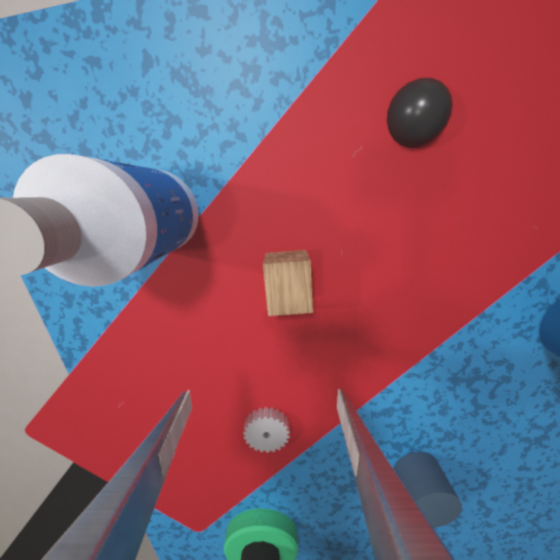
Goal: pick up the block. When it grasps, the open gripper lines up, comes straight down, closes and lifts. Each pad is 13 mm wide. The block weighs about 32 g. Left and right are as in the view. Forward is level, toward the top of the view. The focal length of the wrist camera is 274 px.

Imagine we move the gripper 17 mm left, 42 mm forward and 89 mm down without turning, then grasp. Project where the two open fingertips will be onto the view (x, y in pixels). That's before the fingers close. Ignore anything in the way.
(199, 278) and (299, 278)

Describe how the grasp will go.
A finger hits the block on the way in.

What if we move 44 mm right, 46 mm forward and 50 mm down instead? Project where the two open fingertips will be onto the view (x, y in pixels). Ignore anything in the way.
(271, 290) and (391, 289)

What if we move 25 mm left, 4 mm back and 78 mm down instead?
(190, 334) and (288, 334)

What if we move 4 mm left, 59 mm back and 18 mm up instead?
(184, 508) and (330, 507)
